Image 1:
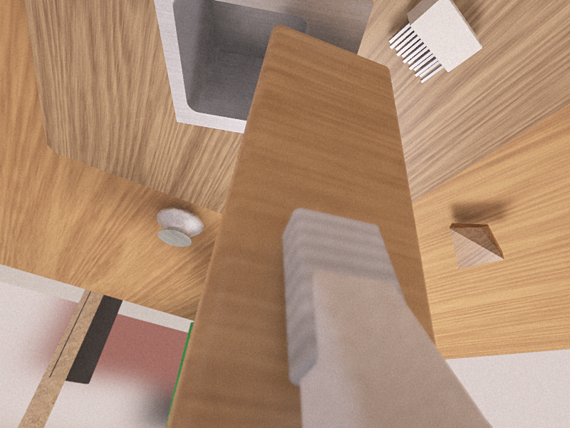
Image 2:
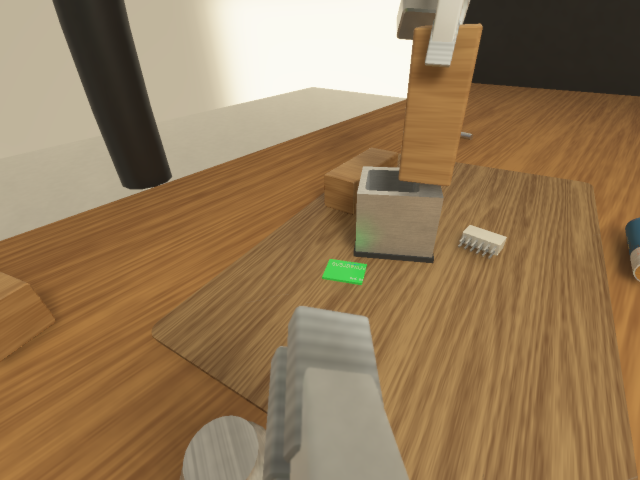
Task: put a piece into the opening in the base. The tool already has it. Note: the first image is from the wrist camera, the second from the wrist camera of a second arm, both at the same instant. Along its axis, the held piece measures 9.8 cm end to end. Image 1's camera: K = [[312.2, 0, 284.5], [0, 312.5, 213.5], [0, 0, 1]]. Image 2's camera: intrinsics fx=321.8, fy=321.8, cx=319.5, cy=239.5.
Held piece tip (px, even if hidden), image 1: [311, 97]
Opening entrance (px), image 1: [240, 71]
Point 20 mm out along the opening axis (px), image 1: [228, 107]
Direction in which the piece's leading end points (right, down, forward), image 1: [0.10, -0.81, 0.57]
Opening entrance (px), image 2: [392, 180]
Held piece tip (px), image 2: [426, 174]
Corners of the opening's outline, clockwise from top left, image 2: [368, 169], [417, 171], [419, 192], [364, 190]
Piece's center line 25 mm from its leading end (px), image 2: [430, 142]
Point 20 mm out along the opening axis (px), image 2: [394, 156]
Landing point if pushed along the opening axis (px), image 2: [424, 181]
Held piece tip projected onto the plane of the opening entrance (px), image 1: [312, 86]

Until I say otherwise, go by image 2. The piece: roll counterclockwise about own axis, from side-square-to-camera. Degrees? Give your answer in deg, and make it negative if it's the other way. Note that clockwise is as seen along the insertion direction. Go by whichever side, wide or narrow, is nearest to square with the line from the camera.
-3

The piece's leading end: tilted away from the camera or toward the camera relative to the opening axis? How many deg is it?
0 degrees

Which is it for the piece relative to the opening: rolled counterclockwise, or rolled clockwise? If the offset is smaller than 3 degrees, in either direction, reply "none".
Clockwise

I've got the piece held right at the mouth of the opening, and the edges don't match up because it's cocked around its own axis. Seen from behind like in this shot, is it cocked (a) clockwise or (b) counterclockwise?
a

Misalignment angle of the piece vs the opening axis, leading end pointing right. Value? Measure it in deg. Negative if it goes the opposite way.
0

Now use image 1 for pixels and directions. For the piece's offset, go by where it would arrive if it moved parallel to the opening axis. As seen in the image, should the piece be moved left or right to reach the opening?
Left
